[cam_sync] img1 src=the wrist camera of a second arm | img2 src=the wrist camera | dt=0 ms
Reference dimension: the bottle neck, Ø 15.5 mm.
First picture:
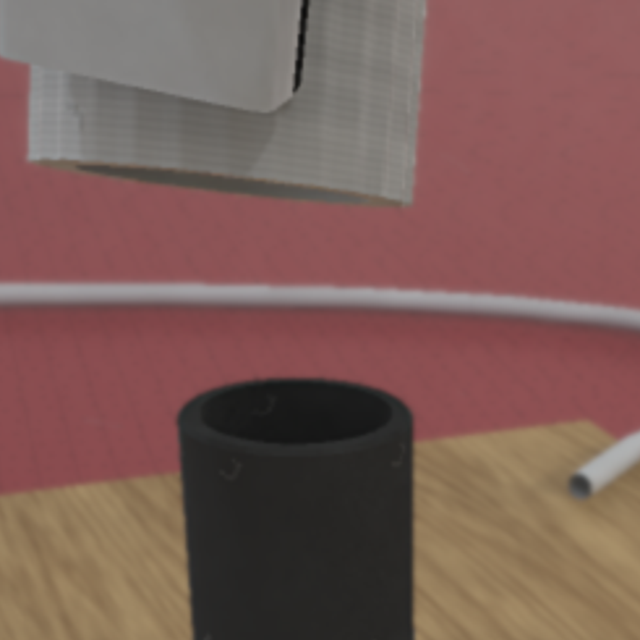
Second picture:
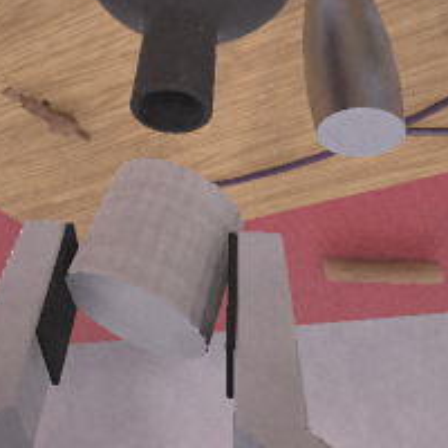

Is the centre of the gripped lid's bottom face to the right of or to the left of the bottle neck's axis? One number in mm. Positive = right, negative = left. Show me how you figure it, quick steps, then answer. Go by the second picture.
Leading end at [177, 201], bottle neck at [170, 111]
Gap along the axis ≈ 14.9 mm
Pushed straight on, it lands at [185, 121]
Its miss has a component of 16.0 px right
Scale that way ≈ 5.37 px/mm
Offset = 16.0 / 5.37 = 3.0 mm
Final answer: 3.0
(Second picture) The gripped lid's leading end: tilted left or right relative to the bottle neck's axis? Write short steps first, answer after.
Leading end at [177, 201]
10 mm back along its center line: [154, 262]
If it were straight, that would be at [171, 267]
The difference has a component of 17.6 px left
At about 6.52 px/mm, that's 17.6 / 6.52 = 2.7 mm
Its back end leans asin(2.7 / 10) = 16° that way, so its leading end points right
Final answer: Right
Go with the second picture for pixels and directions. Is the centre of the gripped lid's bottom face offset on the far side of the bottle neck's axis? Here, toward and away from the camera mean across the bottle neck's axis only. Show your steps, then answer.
The second picture: leading end at [177, 201], bottle neck at [170, 111]
The first picture: leading end at [224, 184], bottle neck at [296, 411]
Let g be the gap along the axis, d the offset away from the second picture's camera, and s the offset to the right in the second picture
s ≈ 3.0 mm
In the second picture it looks 14.0 mm out along the axis: 0.84 g + 0.55 d - 0.01 s = 14.0
In the first picture it looks -3.8 mm across the axis (right is positive): -0.94 d - 0.34 s = -3.8
Solving: g = 14.8 mm, d = 3.0 mm
Final answer: Yes
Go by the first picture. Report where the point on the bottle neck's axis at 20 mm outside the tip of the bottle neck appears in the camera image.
[284, 92]
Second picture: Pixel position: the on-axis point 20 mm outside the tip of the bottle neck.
[156, 223]
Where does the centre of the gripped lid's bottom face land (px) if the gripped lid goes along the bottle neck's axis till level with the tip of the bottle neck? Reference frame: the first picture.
[237, 420]
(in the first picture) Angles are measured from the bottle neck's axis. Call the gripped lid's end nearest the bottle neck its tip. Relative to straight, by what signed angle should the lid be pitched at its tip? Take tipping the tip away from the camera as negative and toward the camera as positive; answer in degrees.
-15°
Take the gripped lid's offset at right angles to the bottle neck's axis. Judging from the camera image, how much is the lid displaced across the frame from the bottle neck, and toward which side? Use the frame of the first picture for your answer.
3.8 mm toward the left
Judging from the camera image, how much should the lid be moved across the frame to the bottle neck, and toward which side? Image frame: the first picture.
3.8 mm toward the right
